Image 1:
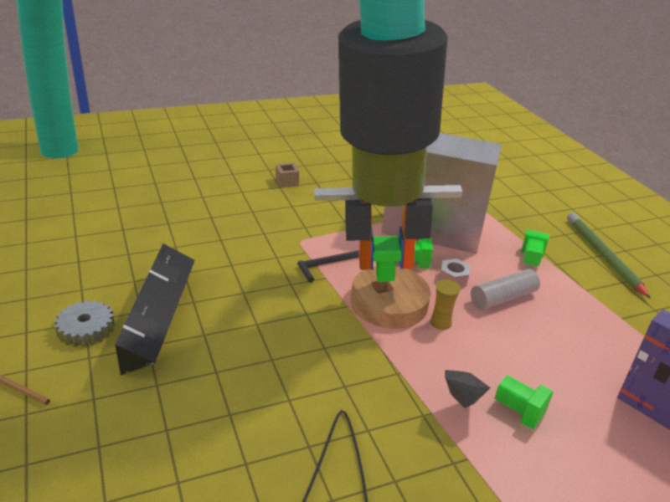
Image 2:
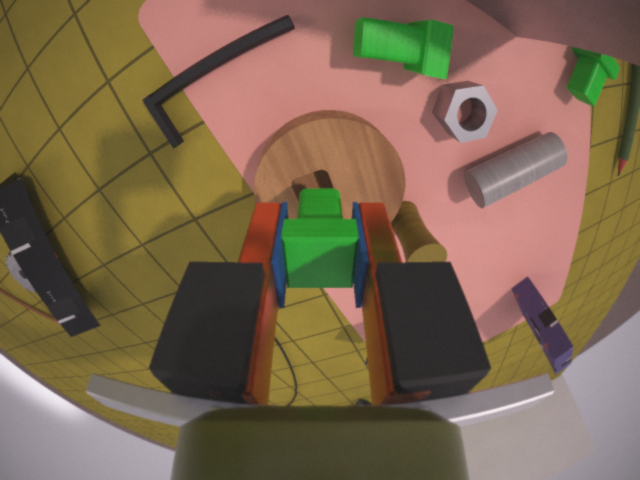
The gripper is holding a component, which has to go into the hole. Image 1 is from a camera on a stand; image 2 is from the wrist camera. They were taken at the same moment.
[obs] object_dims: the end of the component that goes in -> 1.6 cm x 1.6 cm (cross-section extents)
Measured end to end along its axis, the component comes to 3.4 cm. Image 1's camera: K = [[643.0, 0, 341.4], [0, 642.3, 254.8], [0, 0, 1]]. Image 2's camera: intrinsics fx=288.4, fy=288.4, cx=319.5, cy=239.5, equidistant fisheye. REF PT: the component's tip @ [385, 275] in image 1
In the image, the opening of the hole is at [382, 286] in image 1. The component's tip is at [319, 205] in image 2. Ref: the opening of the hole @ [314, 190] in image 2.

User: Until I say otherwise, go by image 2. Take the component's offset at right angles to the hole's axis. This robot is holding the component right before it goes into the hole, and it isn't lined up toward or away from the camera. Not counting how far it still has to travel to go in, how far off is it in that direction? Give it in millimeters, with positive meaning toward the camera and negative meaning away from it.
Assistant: -0.8 mm
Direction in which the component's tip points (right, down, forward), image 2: [0.00, -0.65, 0.76]
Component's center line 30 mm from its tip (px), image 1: [386, 247]
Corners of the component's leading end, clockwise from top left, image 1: [375, 270], [394, 269], [395, 281], [376, 281]
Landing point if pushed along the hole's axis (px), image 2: [317, 191]
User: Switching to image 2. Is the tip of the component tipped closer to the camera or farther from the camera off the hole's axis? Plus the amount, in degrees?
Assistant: Closer, 1°
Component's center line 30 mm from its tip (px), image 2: [319, 257]
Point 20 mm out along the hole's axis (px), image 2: [317, 215]
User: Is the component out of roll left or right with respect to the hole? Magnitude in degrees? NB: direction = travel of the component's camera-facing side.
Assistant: Right, 19°
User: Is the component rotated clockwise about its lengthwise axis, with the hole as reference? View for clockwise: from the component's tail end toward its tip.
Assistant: Yes
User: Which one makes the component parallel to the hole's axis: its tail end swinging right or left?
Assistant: Right
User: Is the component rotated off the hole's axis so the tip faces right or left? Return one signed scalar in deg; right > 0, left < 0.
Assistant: 5
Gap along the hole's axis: 12.1 mm
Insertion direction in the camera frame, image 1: [-0.07, 0.82, 0.57]
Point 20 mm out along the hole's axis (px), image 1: [384, 267]
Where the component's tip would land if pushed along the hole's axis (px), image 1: [384, 286]
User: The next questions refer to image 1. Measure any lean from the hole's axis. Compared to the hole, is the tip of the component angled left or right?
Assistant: Right.
